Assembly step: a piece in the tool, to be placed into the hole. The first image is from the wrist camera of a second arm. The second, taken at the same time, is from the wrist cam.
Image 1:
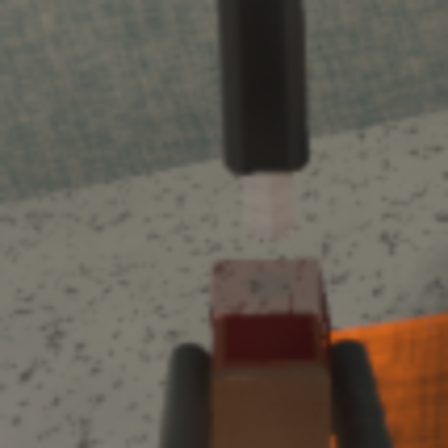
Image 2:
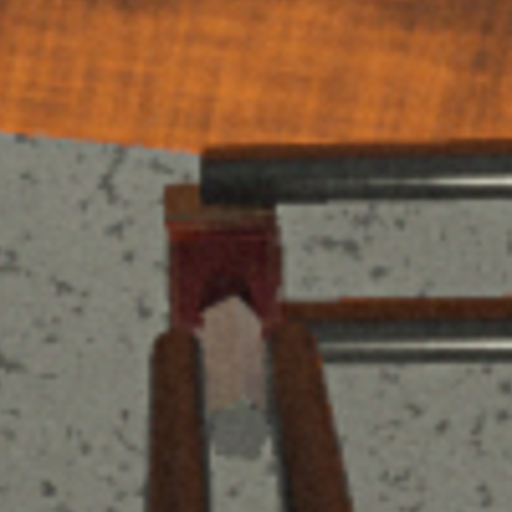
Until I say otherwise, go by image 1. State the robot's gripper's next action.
Twist the piece 25° clockwise, as seen from its rear end. Then guide it straight in.
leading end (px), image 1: [267, 231]
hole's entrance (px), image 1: [267, 284]
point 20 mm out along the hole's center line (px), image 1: [264, 148]
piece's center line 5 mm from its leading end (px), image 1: [266, 196]
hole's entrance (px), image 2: [226, 299]
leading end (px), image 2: [230, 324]
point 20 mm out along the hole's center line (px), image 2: [236, 372]
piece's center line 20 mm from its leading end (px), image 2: [237, 407]
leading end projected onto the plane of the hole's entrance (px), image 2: [226, 298]
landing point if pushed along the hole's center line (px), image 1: [268, 284]

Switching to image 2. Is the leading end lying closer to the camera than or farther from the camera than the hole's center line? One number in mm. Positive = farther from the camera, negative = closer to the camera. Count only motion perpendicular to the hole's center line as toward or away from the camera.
-0.2
